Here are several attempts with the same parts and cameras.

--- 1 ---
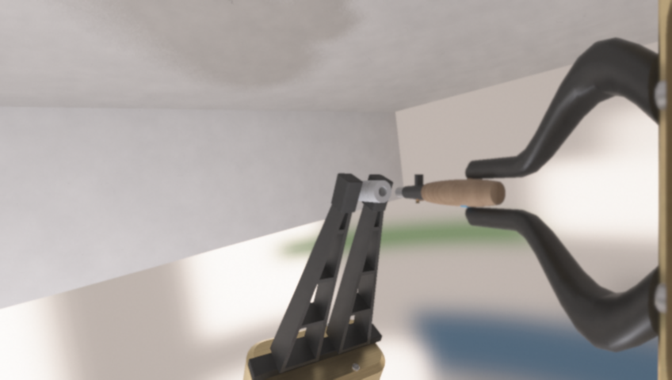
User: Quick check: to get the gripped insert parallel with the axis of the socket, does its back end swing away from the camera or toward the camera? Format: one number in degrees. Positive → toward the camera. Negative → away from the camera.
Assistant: -3.9
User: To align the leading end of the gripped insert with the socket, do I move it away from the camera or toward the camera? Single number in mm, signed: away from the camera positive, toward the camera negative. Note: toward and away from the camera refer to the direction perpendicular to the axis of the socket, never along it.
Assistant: 0
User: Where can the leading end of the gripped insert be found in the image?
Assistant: (398, 192)
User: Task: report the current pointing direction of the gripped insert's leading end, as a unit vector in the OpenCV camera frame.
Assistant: [-0.46, 0.00, 0.89]

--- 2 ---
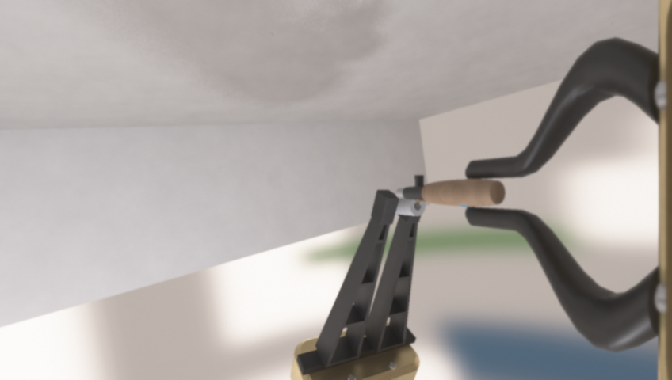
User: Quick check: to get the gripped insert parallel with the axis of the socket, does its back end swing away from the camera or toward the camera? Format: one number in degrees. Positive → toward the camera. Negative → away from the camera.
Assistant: -0.5
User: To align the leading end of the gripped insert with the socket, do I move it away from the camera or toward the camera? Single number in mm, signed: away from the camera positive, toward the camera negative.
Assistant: 29
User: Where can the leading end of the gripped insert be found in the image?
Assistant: (399, 193)
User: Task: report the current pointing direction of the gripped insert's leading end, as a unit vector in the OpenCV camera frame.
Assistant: [-0.45, 0.01, 0.89]

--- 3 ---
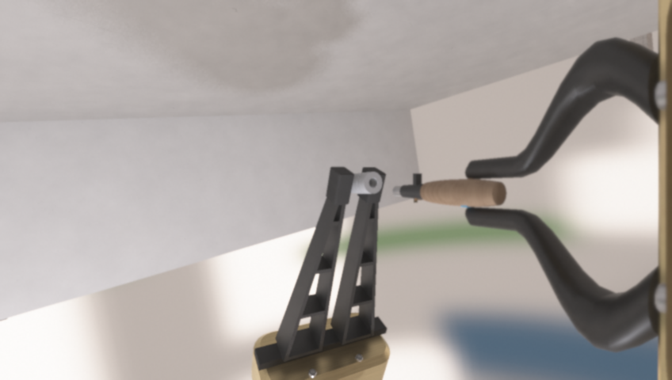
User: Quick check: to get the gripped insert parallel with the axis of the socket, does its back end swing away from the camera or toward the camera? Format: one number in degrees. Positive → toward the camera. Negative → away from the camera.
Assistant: 2.6
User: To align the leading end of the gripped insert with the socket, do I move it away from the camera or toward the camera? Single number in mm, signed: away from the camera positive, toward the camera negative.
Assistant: -1
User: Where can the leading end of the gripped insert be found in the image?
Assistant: (396, 191)
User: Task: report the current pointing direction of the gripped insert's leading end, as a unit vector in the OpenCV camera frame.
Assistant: [-0.50, -0.01, 0.87]

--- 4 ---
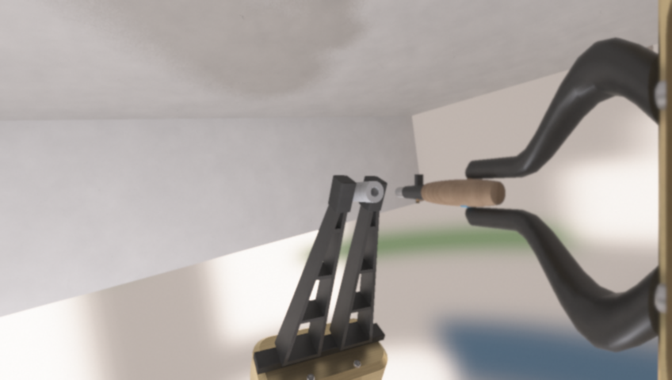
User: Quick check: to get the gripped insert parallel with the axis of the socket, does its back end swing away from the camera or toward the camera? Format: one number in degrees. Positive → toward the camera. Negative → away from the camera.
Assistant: 0.0
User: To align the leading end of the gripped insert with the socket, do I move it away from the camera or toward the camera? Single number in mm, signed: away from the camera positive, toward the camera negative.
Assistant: 0
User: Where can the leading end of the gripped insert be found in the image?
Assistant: (398, 192)
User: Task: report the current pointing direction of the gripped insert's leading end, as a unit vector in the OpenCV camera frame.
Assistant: [-0.46, 0.00, 0.89]

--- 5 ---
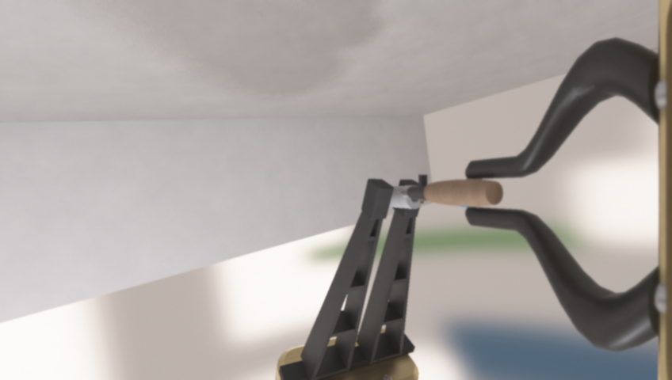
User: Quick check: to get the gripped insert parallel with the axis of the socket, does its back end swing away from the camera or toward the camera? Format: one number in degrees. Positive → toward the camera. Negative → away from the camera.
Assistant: -4.7
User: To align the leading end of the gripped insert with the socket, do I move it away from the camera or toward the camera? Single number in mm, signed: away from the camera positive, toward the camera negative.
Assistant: 6
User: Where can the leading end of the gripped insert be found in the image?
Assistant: (405, 192)
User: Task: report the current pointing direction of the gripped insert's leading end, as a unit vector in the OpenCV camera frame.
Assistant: [-0.37, 0.00, 0.93]

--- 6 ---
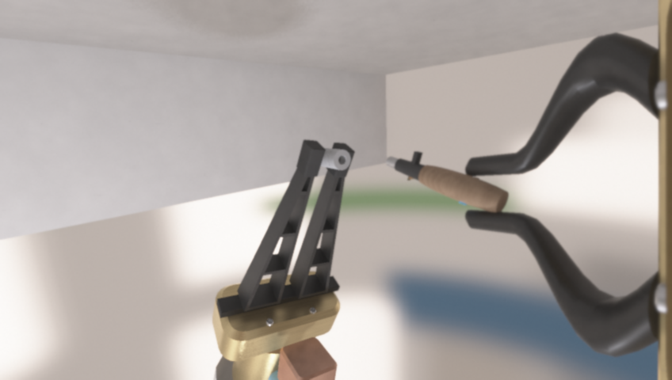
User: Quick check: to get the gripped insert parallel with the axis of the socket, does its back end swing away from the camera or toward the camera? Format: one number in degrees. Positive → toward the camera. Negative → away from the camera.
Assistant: 7.6
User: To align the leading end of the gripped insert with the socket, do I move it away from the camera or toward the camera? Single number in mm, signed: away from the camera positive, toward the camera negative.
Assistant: 2
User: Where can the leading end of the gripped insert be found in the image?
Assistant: (389, 161)
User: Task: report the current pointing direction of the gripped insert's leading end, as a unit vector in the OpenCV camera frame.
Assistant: [-0.62, -0.34, 0.71]

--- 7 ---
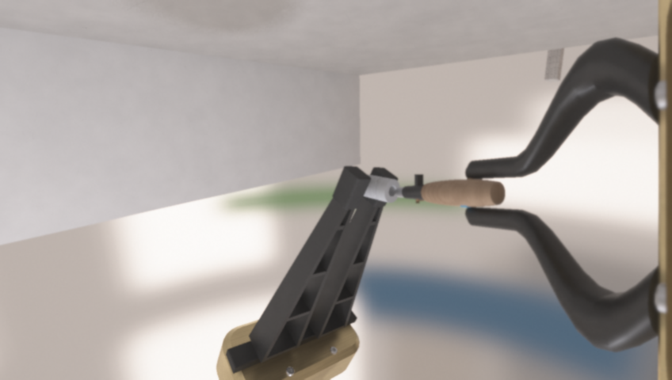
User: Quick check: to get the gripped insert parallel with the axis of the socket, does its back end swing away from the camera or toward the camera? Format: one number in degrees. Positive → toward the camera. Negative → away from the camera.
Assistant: -15.1
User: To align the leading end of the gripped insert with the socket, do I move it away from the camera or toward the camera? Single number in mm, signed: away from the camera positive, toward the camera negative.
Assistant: -1
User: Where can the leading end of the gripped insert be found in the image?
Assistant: (398, 192)
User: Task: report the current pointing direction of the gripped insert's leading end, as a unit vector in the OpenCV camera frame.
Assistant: [-0.46, 0.00, 0.89]

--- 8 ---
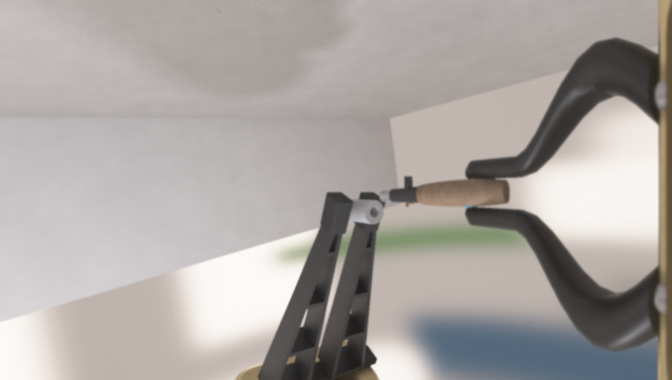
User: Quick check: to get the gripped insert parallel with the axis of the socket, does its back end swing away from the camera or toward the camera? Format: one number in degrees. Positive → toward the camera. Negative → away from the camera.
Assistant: 13.2
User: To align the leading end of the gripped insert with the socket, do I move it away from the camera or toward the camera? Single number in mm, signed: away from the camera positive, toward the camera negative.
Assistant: 3
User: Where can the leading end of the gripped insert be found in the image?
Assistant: (382, 195)
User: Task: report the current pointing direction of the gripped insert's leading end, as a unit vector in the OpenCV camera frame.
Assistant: [-0.71, 0.04, 0.70]
